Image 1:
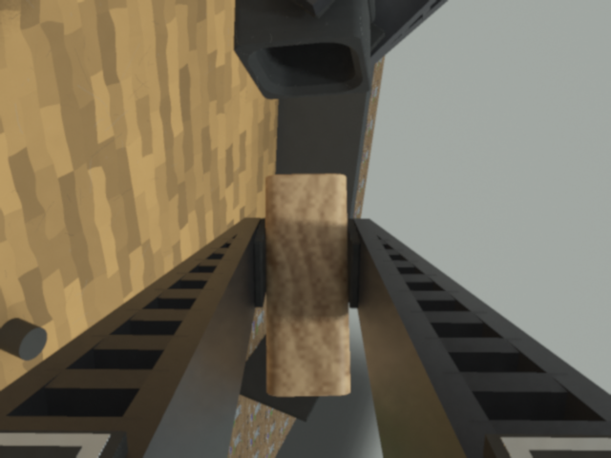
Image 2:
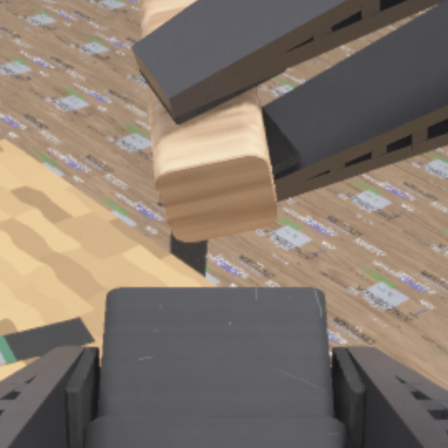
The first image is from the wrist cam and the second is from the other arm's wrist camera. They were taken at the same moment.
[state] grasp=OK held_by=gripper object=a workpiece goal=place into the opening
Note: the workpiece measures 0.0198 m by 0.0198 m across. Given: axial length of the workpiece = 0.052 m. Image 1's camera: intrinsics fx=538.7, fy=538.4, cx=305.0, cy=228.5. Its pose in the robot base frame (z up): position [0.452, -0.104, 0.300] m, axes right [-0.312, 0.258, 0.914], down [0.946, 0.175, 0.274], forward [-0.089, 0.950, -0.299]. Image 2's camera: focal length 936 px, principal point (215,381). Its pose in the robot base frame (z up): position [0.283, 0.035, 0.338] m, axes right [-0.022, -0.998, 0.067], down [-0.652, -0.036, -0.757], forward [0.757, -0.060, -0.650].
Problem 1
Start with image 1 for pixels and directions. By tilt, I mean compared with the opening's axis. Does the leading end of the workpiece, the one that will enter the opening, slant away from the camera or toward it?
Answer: toward
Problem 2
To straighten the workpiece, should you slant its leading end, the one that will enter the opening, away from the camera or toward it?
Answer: away
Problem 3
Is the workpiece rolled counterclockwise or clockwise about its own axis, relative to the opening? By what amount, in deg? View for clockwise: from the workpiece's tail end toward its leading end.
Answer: 11° clockwise
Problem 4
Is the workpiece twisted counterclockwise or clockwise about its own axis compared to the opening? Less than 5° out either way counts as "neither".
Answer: Clockwise
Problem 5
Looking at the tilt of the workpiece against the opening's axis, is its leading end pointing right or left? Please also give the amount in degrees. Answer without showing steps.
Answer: 1° left
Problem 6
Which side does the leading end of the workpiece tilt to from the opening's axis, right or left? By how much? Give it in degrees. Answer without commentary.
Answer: 1° left
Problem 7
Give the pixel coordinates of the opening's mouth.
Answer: (307,71)
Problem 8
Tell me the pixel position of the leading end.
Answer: (305,181)
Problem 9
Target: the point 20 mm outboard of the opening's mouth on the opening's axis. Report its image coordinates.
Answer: (306,143)
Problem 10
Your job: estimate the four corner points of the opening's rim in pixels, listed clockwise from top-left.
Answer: (249,53), (347,44), (357,88), (273,94)
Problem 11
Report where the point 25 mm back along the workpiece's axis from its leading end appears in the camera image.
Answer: (307,278)
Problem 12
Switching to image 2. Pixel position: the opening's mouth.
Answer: (215,346)
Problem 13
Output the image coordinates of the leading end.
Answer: (219,201)
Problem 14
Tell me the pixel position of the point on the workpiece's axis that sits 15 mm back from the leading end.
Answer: (210,139)
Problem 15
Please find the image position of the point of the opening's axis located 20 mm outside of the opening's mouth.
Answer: (215,247)
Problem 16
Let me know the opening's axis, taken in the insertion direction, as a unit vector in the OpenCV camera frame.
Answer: [0.00, 0.86, -0.51]
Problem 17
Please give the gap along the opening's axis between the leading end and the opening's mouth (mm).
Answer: 30.5
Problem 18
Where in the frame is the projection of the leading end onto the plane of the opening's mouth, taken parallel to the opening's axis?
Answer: (219,346)
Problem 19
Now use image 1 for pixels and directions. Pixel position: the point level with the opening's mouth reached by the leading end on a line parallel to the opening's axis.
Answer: (306,70)
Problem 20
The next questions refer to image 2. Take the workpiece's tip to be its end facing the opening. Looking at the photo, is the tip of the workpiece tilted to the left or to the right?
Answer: To the right.
